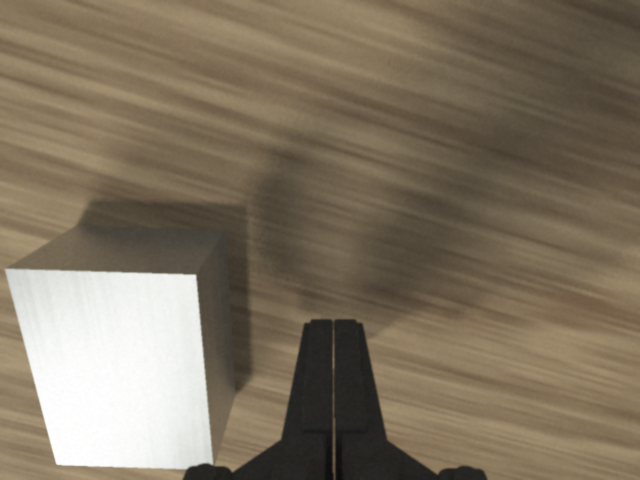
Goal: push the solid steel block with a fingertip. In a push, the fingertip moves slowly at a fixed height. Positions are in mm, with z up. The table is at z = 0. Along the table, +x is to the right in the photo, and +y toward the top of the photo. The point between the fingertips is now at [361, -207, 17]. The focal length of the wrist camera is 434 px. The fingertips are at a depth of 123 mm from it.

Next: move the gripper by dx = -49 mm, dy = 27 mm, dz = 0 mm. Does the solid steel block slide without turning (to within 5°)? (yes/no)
no

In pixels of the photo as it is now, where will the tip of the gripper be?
[147, 267]

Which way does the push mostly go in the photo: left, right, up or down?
left

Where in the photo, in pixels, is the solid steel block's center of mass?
[143, 344]
